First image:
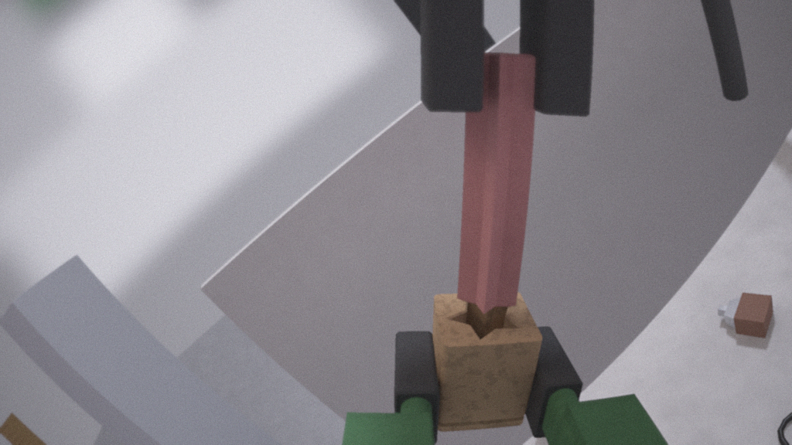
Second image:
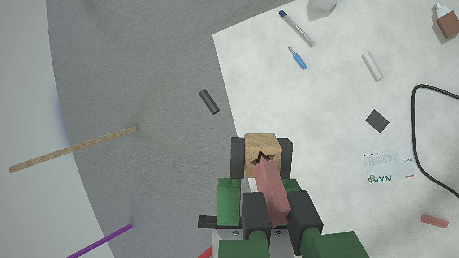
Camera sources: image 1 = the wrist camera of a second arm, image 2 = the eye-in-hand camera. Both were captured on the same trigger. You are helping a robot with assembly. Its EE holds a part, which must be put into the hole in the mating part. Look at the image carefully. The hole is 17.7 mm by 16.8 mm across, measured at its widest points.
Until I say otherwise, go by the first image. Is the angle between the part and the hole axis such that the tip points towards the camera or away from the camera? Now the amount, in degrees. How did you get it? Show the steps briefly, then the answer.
If it were straight, the part would be seen about 58° from end-on
It's seen about 58° from end-on
Its rear end leans 58 - 58 = 0°
Answer: 0 deg

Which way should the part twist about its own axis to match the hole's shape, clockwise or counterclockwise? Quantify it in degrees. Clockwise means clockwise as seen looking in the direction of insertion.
0 deg

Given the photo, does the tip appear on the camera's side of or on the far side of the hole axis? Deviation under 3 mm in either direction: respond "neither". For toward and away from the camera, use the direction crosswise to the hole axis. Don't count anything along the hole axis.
neither
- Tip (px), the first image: [487, 299]
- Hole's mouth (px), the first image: [485, 316]
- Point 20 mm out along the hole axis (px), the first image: [492, 242]
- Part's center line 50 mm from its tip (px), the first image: [501, 85]
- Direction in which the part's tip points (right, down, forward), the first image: [0.01, 0.93, 0.37]
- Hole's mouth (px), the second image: [263, 162]
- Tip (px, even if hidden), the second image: [264, 165]
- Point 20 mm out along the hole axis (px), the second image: [267, 176]
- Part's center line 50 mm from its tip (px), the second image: [276, 209]
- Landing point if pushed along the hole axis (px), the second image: [263, 162]
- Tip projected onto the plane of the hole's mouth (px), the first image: [485, 316]
